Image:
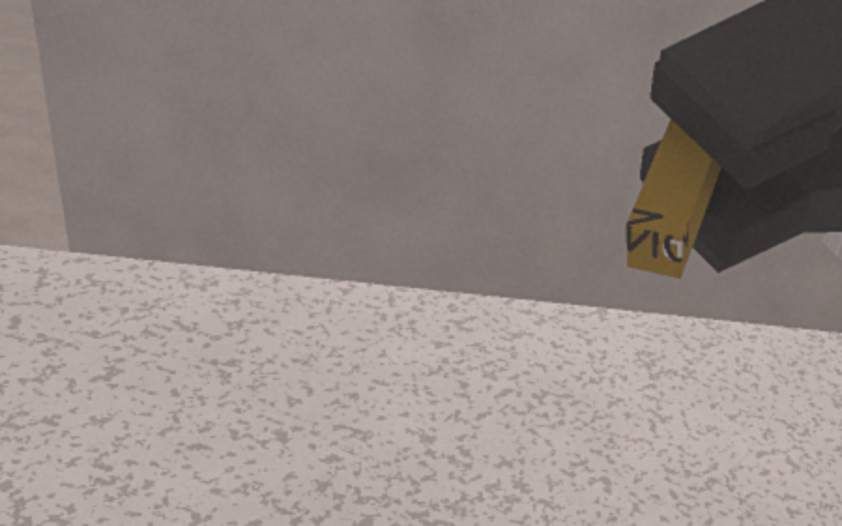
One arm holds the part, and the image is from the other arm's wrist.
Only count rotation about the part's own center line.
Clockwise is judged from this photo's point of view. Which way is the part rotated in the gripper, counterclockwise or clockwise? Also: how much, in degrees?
counterclockwise, 6°
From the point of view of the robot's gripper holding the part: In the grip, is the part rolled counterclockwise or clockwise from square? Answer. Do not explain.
clockwise
